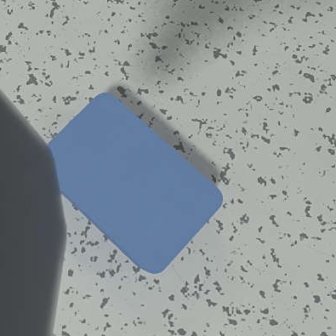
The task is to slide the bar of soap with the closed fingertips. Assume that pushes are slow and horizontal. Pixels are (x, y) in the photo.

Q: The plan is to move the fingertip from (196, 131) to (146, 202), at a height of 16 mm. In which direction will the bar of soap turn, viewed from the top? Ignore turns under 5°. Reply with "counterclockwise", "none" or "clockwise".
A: clockwise
